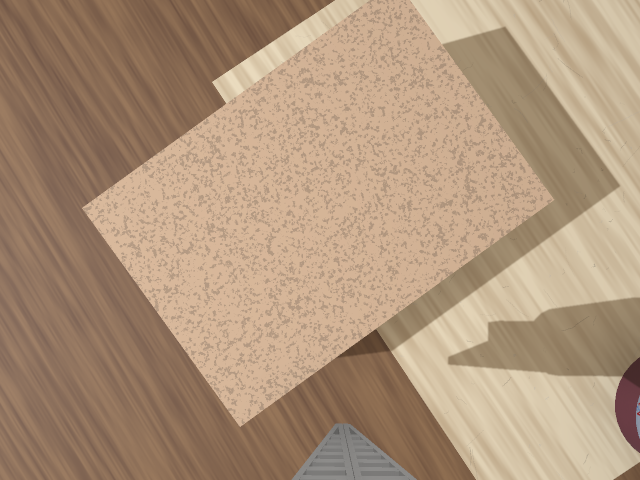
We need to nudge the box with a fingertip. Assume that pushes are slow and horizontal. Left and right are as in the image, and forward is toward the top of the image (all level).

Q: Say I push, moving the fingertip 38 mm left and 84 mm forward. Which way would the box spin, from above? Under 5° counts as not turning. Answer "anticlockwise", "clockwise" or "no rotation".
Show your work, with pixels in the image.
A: The push goes from (342, 428) to (248, 220).
In the image, it goes mostly up.
The center of mass is at (318, 210). Projected to the push's height, it's at (318, 205).
The push's line passes left of the center of mass.
Pushing up, left of the center of mass, turns it clockwise.
Answer: clockwise

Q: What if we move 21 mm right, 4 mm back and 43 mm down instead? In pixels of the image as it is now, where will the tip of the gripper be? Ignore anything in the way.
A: (378, 396)

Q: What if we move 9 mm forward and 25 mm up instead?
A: (346, 437)

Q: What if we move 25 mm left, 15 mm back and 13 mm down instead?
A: (283, 448)

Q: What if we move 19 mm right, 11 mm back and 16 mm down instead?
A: (384, 436)
